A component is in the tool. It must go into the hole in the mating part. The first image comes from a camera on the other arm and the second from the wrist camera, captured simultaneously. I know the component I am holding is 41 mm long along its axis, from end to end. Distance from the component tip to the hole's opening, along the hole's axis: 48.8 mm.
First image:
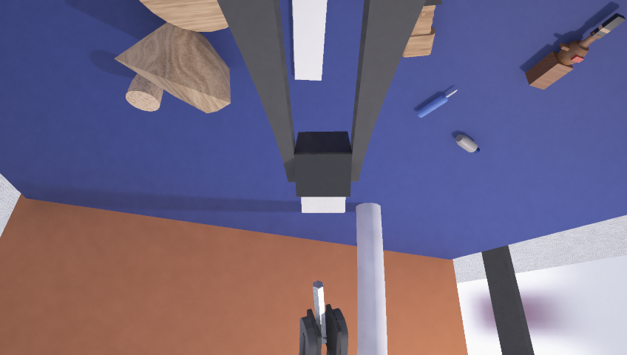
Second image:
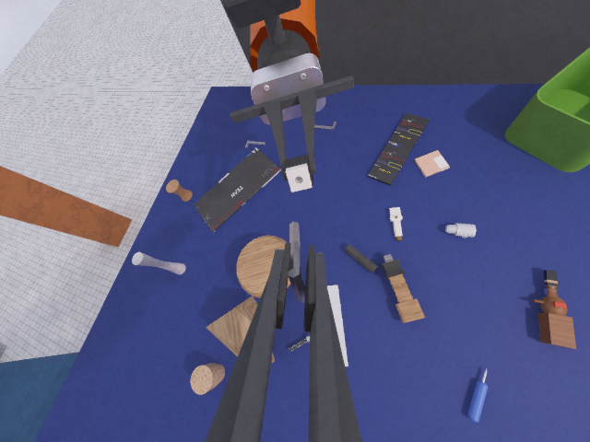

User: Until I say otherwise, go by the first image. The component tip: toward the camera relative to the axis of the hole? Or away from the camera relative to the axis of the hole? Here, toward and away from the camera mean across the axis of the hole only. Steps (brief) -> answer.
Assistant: The first image: tip at (317, 284), hole at (323, 200)
The second image: tip at (294, 225), hole at (298, 180)
Let g be the gap along the axis, d the offset away from the first image's camera, and s the offset to the right in the first image
s ≈ -2.8 mm
In the first image it looks 38.4 mm out along the axis: 0.84 g - 0.55 d - 0.01 s = 38.4
In the second image it looks 24.1 mm out along the axis: 0.4 g + 0.88 d - 0.25 s = 24.1
Solving: g = 48.6 mm, d = 4.5 mm
=> Away
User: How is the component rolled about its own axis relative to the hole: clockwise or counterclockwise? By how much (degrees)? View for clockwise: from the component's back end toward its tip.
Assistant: Unclear from this view: probably between 13° clockwise and 17° counterclockwise. A closer look or another angle would help.
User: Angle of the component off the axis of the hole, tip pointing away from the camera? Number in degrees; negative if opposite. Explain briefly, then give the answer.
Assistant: Tip at (317, 284)
30 mm back along its center line: (321, 326)
If it were straight, that would be at (318, 326)
The difference has a component of 0.4 px away from the camera
At about 1.76 px/mm, that's 0.4 / 1.76 = 0.2 mm
Its back end leans asin(0.2 / 30) = 0° that way
=> 0
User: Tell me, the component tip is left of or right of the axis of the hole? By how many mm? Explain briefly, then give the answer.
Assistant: Tip at (317, 284), hole at (323, 200)
Gap along the axis ≈ 48.8 mm
Pushed straight in, it lands at (315, 194)
Its miss has a component of 7.3 px left
Scale that way ≈ 2.62 px/mm
Offset = 7.3 / 2.62 = 2.8 mm
=> Left, 2.8 mm
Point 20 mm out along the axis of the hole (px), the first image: (323, 242)
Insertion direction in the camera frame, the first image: [-0.02, -0.87, -0.48]
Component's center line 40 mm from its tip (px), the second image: (295, 280)
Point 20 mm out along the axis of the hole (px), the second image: (298, 193)
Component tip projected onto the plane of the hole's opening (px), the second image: (296, 186)
